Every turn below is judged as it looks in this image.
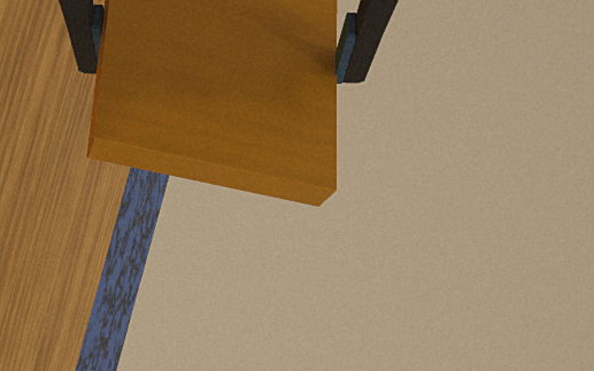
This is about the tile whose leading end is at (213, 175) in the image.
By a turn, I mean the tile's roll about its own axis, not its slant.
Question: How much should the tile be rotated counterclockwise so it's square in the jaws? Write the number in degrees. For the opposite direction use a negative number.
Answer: 18.3
